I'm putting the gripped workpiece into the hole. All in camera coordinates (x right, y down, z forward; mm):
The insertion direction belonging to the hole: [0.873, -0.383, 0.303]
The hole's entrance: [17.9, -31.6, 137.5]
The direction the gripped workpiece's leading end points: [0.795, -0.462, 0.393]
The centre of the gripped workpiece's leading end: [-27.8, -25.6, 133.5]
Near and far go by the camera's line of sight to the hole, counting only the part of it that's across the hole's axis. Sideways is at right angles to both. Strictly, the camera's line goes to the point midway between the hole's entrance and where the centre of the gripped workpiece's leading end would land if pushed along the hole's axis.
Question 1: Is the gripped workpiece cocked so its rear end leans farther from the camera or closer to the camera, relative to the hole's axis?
closer
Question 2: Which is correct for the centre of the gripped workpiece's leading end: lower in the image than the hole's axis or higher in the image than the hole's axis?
higher
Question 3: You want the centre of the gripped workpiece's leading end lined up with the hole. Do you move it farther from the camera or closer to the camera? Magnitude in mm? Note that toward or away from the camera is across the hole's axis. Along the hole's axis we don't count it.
closer, 12.2 mm
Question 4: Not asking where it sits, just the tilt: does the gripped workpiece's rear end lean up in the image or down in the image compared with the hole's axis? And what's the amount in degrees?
down, 5°
